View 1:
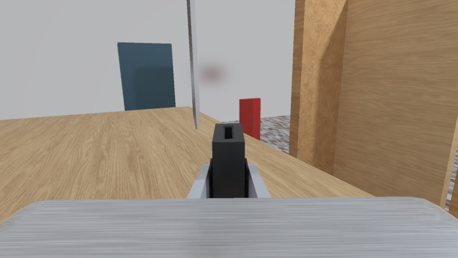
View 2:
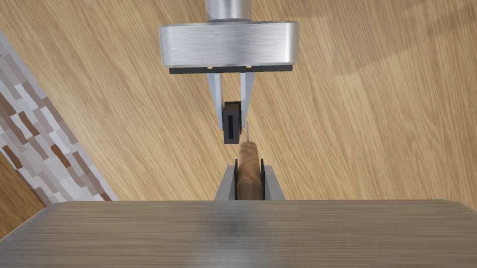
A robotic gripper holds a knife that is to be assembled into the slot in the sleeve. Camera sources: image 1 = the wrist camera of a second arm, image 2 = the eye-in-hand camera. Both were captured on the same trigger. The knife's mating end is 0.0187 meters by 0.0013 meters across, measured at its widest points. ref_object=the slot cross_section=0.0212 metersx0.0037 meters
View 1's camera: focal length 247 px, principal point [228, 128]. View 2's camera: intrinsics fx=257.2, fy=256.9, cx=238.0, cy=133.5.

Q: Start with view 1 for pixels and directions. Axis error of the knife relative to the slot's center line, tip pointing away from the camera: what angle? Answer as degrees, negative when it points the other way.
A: 0.6
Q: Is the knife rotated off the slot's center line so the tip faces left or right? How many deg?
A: 0.4 degrees right
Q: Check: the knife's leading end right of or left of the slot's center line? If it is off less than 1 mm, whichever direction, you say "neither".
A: left
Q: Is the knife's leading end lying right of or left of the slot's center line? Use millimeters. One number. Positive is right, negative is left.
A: -14.7
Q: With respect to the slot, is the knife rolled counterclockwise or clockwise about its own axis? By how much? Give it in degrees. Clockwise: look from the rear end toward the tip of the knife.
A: 1.0 degrees counterclockwise
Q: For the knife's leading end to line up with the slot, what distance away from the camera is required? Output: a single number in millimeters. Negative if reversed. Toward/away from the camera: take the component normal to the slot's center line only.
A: -2.9
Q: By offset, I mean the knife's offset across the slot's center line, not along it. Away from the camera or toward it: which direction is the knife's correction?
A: Toward the camera.
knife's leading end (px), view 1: [197, 126]
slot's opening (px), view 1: [228, 131]
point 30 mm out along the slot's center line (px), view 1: [227, 66]
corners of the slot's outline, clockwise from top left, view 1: [224, 125], [231, 125], [232, 138], [224, 138]
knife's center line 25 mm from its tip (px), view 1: [194, 73]
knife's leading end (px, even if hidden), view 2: [247, 129]
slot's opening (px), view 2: [230, 127]
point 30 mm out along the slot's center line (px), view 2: [228, 136]
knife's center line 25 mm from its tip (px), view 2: [247, 137]
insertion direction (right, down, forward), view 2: [0.03, -0.27, 0.96]
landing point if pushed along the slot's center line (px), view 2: [247, 129]
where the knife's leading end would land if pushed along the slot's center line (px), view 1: [197, 130]
